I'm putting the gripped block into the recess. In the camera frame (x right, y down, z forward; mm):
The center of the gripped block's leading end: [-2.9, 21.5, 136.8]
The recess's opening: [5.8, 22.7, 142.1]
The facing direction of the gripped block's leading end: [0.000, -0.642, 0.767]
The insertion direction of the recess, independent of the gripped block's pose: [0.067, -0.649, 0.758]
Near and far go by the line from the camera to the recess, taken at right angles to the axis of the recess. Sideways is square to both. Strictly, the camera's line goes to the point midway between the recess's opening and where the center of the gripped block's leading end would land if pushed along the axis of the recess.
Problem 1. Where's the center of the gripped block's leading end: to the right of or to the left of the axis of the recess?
left

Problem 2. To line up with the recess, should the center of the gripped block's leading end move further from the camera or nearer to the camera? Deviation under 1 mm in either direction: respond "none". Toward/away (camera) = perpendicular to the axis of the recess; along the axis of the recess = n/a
further

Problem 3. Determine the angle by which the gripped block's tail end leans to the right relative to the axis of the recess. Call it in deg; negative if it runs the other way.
4

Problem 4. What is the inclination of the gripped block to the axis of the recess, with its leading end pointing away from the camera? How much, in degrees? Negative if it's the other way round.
1
